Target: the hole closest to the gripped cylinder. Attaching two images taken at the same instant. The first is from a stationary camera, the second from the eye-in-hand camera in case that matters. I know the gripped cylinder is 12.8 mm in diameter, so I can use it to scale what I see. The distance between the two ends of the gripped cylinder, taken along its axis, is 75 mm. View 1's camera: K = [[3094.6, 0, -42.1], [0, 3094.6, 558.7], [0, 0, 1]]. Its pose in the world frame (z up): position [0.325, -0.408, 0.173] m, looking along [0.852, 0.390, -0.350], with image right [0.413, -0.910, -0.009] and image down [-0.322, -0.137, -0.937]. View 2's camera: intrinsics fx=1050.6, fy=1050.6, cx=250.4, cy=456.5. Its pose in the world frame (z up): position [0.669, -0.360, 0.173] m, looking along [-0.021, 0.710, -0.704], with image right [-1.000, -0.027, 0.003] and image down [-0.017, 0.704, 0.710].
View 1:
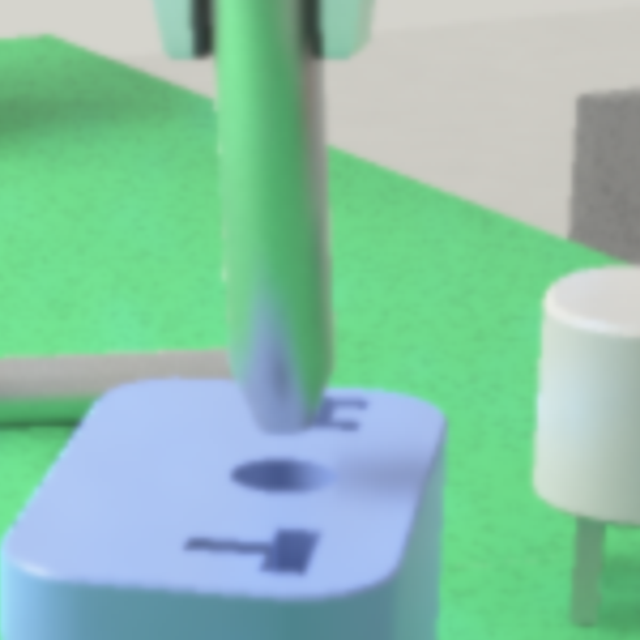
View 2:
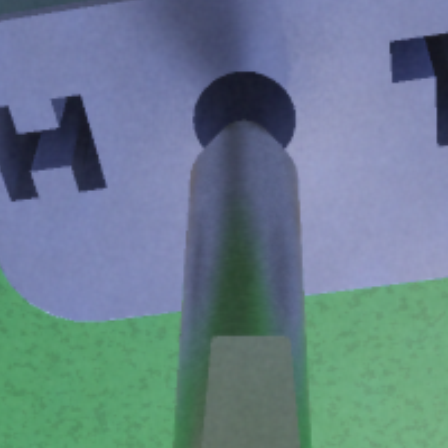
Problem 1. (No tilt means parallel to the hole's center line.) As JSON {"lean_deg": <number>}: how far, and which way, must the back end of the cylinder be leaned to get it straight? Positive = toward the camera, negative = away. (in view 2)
{"lean_deg": 4}

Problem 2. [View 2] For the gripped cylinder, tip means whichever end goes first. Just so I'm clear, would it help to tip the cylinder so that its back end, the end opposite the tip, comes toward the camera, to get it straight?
Yes
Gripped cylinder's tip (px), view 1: [285, 427]
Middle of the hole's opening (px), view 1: [283, 475]
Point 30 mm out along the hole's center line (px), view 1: [290, 237]
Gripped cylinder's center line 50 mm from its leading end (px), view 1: [267, 16]
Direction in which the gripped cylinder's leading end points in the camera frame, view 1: [0.08, 0.94, 0.32]
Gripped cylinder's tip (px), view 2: [244, 145]
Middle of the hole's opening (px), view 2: [244, 121]
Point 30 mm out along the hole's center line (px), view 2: [244, 257]
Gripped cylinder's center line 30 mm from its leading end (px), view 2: [243, 308]
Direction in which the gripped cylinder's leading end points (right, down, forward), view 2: [0.00, -0.76, 0.65]
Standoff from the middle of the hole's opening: 6 mm
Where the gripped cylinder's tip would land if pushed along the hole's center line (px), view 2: [244, 120]
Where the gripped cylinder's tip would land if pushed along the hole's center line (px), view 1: [283, 475]

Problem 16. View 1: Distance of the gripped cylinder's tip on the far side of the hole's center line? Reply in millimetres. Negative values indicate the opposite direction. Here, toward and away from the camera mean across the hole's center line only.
0
